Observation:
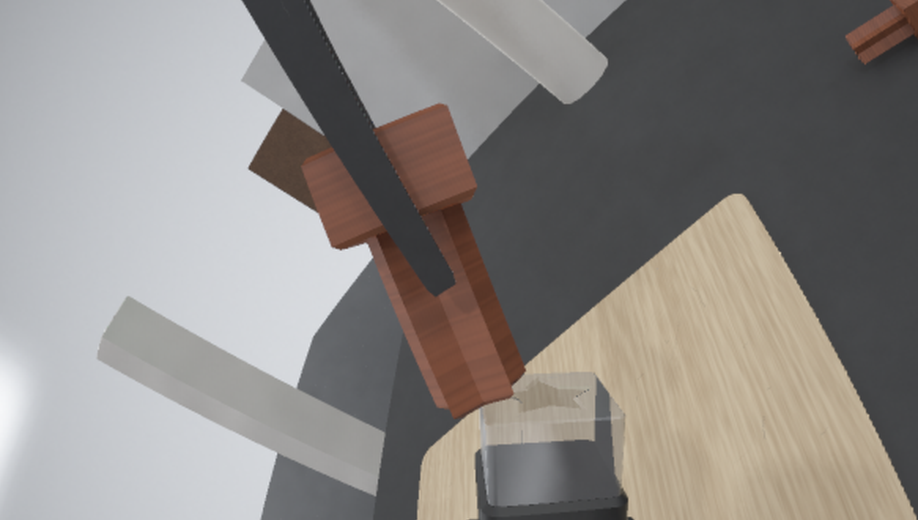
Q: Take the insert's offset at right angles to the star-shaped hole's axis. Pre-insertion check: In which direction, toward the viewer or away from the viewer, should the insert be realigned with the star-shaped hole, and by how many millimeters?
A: Away from the viewer, 9.2 mm

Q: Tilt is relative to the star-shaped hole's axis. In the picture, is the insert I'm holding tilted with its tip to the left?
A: No

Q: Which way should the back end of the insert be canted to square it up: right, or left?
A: It should be canted right.

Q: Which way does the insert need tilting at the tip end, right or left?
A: Left

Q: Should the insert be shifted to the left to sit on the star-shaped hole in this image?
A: No

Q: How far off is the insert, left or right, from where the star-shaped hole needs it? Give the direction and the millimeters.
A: 11.9 mm left

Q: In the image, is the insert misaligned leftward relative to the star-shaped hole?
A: Yes
